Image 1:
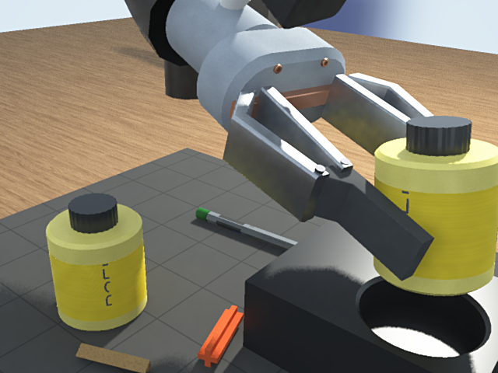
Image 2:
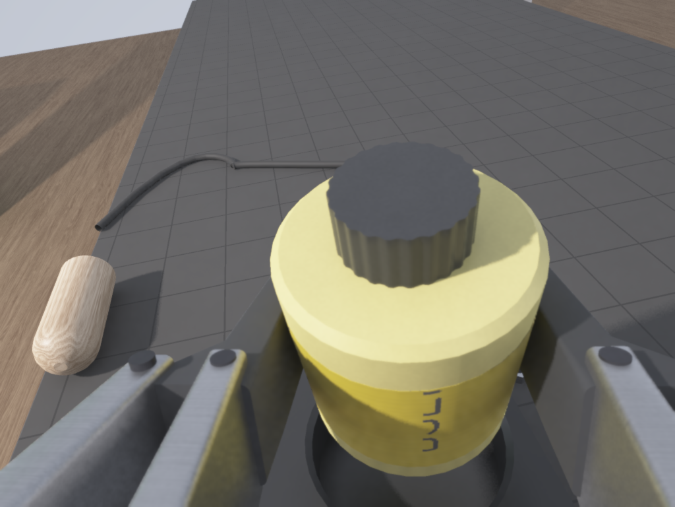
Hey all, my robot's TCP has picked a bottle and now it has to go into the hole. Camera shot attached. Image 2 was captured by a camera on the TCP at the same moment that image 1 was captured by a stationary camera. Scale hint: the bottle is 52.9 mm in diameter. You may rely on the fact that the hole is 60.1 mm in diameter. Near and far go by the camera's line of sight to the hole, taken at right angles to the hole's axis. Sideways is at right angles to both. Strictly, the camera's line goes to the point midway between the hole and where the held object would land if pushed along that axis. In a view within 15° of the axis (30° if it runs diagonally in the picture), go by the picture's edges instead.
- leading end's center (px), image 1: [431, 269]

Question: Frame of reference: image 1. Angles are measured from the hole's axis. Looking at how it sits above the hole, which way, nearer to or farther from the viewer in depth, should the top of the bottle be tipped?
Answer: Toward the viewer

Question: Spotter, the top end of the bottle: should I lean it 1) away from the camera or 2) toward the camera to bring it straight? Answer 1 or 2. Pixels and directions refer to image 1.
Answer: 2
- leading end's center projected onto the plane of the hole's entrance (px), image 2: [409, 429]
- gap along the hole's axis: 25.2 mm

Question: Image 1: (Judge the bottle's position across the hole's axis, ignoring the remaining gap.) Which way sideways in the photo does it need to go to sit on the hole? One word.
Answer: left

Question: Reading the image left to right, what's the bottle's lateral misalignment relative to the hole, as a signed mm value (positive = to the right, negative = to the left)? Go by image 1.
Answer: +0.6 mm
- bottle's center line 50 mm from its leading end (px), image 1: [436, 166]
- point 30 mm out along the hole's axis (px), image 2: [403, 373]
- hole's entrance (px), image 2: [405, 433]
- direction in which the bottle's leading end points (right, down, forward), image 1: [0.06, 0.95, 0.30]
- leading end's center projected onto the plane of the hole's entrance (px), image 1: [422, 312]
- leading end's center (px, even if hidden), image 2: [408, 379]
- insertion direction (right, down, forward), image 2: [0.11, 0.78, 0.61]
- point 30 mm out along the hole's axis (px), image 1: [432, 258]

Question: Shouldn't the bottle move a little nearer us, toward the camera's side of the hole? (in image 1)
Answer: No

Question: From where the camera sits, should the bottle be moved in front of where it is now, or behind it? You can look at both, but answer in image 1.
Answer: behind
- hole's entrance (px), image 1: [421, 310]
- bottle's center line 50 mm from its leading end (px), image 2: [404, 262]

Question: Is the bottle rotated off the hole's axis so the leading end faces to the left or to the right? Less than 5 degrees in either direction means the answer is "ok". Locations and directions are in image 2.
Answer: ok

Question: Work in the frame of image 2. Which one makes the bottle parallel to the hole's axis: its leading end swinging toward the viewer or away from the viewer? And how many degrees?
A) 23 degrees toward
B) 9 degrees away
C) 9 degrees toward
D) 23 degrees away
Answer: C

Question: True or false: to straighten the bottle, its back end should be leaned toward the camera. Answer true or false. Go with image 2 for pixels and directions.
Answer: false
